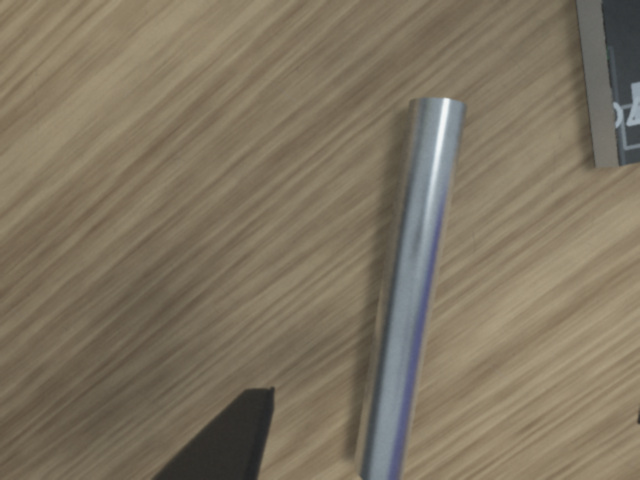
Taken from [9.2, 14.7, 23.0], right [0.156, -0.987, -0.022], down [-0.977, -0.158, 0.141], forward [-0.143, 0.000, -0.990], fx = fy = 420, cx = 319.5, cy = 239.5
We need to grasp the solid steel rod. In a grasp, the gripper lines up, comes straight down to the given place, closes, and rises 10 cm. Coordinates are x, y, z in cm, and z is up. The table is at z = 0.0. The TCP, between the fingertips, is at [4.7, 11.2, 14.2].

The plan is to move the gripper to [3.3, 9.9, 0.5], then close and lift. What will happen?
It's held firmly, and lifts cleanly.

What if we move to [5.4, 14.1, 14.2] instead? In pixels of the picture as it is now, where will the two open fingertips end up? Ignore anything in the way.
[149, 347] and [515, 360]
